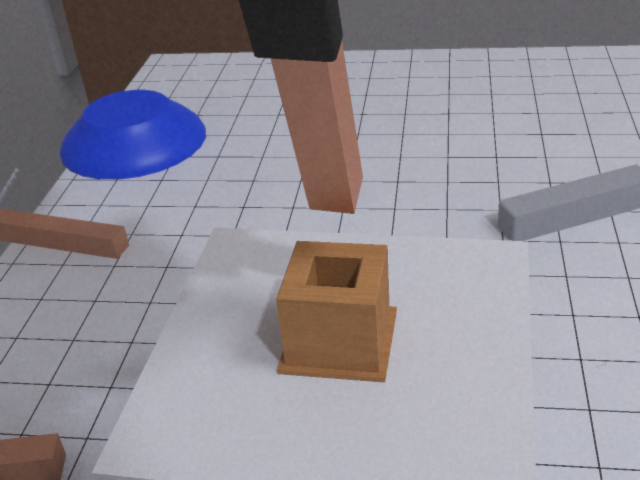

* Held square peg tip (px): (336, 193)
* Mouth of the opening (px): (333, 270)
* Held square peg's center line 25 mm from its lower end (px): (324, 135)
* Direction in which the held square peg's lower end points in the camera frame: [0.14, 0.53, 0.83]
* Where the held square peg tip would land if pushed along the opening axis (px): (340, 246)
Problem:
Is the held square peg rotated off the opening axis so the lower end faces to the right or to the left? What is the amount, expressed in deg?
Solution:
4.5 degrees right
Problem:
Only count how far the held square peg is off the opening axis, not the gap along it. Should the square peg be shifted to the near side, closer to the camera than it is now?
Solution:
Yes
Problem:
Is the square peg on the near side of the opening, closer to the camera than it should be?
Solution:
No
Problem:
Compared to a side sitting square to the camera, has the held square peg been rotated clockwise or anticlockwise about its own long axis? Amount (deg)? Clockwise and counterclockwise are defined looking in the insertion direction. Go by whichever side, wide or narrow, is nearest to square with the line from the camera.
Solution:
21.2 degrees clockwise
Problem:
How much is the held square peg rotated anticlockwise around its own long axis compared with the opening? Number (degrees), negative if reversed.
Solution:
-4.3
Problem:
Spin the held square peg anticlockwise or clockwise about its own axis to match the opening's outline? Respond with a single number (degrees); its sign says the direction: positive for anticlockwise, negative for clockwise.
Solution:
4.3
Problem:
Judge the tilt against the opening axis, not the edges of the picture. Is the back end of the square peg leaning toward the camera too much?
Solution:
Yes
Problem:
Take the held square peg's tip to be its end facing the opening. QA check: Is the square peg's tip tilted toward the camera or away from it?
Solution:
The tip is tilted 21.7° away from the camera.
